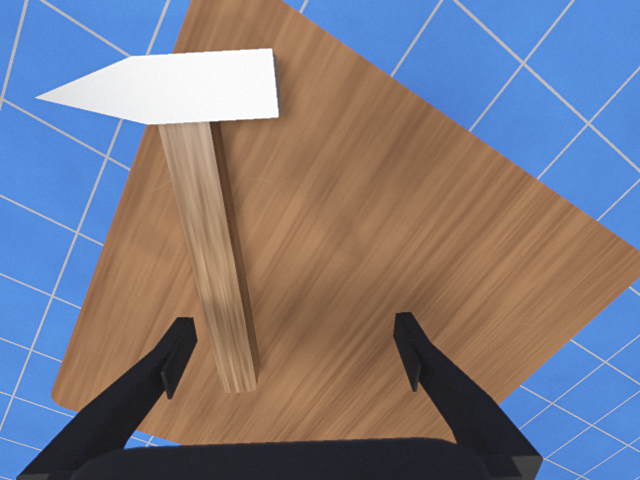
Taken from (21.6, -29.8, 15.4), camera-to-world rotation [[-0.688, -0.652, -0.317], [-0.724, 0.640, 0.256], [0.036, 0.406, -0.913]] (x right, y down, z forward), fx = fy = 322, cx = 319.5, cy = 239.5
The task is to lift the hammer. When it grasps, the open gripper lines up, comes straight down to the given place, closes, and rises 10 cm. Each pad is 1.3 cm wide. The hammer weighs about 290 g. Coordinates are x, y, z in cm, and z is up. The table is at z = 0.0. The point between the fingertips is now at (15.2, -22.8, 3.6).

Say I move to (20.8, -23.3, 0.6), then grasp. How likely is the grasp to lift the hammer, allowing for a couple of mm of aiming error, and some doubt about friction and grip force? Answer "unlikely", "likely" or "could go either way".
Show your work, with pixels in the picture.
Open fingertips: (125, 214) and (314, 212)
Their height above the table: 0.6 cm
Way in: clear.
The fingers overlap it by 1.0 cm from their tips.
Width at the pads: 2.1 cm
Once gripped, the pads press on it about 5° from head-on.
Weight: about 290 g
Center of mass: (193, 113), 4.4 cm horizontally from the middle of where it's gripped
The pads can hold that.
Answer: likely

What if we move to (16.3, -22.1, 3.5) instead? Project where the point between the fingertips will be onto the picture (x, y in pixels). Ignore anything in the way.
(268, 320)

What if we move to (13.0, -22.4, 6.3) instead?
(326, 407)

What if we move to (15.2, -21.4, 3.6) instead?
(273, 344)

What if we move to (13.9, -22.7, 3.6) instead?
(313, 345)

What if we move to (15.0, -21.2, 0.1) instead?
(280, 304)
